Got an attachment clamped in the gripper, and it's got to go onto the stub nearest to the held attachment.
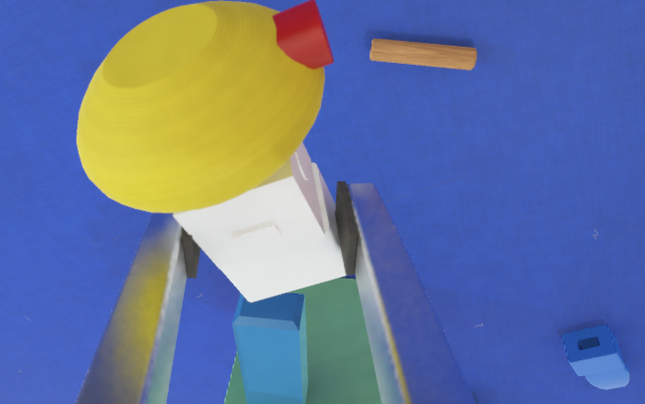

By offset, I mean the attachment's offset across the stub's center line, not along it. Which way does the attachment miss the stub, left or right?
right

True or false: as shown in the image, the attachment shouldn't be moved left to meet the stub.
False

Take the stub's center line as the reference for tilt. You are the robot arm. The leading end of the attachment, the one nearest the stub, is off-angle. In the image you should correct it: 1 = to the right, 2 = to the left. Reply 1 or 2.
2

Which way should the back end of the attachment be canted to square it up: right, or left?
It should be canted right.

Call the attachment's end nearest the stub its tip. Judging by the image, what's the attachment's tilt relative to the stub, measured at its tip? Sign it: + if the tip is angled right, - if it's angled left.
18.1°

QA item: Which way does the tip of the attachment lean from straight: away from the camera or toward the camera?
The tip leans 8.6° away from the camera.

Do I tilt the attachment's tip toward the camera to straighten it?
Yes.

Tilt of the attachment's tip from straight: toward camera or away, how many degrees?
Away, 8.6°

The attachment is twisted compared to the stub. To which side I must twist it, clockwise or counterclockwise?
Clockwise

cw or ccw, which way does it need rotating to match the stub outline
cw

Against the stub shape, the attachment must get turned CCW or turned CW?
CW

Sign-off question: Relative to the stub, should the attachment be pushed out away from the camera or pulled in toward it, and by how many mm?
Out away from the camera, 5.1 mm

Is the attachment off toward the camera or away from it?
toward

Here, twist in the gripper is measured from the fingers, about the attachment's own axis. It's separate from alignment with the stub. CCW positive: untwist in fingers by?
-4.4°
